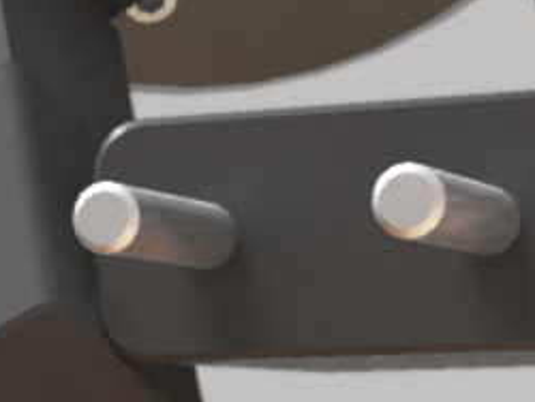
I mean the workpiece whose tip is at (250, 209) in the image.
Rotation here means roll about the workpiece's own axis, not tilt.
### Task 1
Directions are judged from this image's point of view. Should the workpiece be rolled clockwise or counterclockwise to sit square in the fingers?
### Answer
counterclockwise
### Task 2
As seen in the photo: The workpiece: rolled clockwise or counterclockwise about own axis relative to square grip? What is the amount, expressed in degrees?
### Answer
26° clockwise
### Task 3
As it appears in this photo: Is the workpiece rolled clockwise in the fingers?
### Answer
yes
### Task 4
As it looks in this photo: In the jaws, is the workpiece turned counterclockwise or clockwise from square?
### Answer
clockwise
